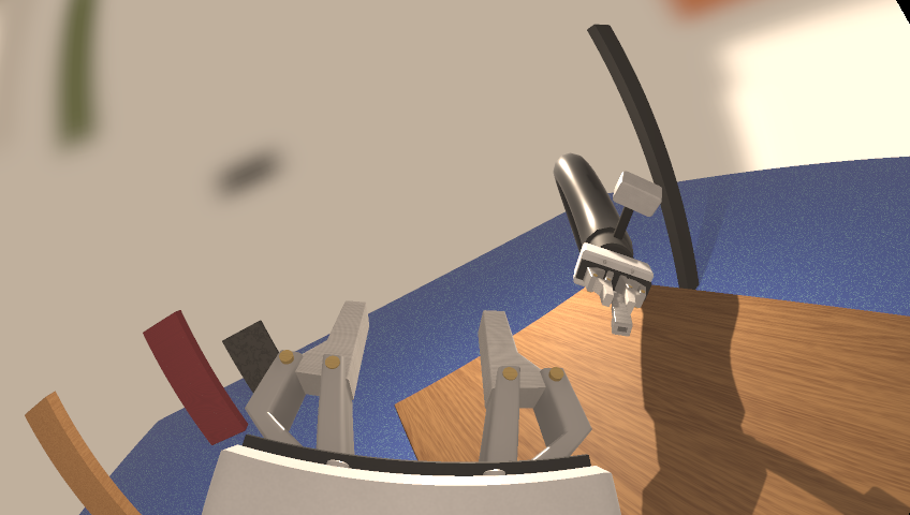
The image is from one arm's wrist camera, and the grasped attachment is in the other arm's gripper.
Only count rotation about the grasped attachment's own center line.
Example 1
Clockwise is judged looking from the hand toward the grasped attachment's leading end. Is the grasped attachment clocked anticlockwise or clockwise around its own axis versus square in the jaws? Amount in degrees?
clockwise, 10°
